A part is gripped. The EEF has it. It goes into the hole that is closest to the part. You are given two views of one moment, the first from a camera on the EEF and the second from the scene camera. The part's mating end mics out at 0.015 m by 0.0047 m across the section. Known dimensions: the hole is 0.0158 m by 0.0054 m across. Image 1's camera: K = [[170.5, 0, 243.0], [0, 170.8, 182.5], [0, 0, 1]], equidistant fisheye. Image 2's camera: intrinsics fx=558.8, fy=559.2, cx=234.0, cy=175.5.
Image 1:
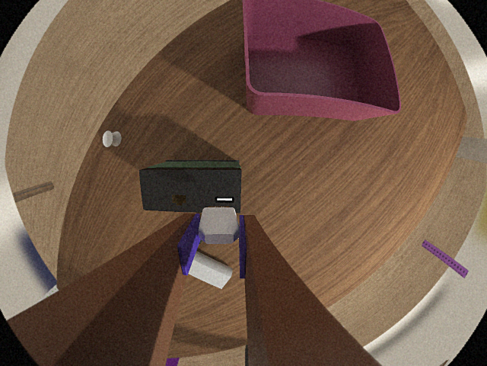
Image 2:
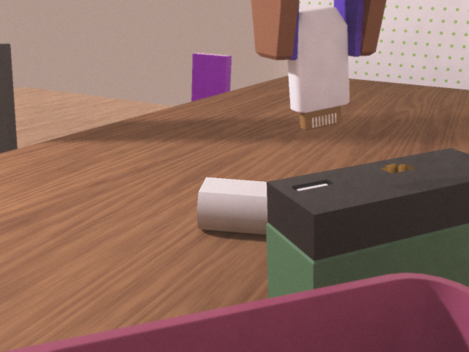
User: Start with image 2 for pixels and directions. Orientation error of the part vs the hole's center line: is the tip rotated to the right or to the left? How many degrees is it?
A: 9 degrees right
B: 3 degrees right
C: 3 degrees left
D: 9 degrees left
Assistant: B
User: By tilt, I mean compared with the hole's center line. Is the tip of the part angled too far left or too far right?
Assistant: Too far right
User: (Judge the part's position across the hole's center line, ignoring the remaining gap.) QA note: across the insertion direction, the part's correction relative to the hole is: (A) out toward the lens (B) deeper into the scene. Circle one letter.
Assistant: A
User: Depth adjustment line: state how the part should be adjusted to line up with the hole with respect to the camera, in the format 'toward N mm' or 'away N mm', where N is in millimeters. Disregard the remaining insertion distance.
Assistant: toward 2 mm
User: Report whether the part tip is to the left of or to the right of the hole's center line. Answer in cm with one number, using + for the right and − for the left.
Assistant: +0.3
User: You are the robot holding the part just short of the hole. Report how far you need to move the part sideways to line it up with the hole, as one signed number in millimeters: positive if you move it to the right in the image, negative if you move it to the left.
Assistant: -3 mm
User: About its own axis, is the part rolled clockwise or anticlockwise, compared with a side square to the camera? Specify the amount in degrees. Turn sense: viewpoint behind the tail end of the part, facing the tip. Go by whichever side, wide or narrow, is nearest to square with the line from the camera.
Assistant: anticlockwise, 30 degrees
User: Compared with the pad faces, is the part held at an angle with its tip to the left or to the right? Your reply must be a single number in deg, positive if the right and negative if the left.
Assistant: +6
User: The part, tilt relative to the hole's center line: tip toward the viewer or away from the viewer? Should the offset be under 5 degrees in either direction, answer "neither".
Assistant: neither
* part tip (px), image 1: (218, 209)
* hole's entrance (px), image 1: (224, 199)
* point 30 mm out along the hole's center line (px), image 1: (223, 214)
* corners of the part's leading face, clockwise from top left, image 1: (207, 206), (229, 206), (229, 212), (207, 212)
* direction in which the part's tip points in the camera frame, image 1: [-0.14, -0.21, 0.97]
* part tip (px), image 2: (321, 125)
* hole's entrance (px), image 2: (312, 185)
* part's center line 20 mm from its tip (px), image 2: (318, 68)
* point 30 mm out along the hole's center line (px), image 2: (312, 103)
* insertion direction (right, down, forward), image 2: [0.05, 0.94, 0.33]
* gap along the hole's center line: 2.2 cm
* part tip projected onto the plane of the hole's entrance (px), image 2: (321, 183)
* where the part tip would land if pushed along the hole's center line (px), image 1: (220, 199)
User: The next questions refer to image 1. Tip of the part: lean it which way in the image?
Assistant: Right
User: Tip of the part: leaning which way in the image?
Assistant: Left
